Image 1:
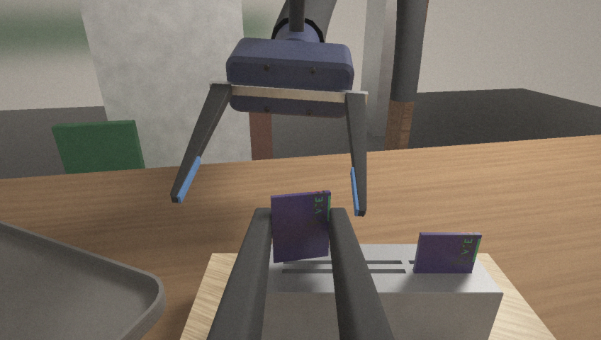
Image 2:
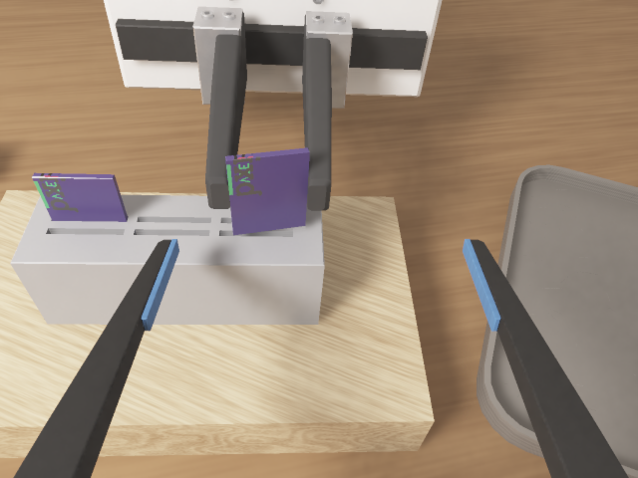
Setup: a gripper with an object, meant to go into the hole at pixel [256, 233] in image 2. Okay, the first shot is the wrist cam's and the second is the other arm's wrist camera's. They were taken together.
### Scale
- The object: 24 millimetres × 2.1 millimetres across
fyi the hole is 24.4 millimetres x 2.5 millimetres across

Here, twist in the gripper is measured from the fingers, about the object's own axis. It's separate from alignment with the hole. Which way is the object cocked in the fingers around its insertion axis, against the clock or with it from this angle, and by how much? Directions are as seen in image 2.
Against the clock, 11°
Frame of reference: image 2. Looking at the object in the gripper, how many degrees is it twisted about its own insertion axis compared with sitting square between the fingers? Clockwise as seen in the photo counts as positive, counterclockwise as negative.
-11°
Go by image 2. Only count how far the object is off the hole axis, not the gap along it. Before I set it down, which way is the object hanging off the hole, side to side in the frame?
Right
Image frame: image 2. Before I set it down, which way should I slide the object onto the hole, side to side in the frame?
Left
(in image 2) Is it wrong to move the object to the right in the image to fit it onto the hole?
Yes
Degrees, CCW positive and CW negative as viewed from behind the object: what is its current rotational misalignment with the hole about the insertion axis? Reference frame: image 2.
11°
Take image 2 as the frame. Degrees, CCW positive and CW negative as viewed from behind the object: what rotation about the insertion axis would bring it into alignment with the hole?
-11°
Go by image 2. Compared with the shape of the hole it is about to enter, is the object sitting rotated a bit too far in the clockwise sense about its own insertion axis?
No
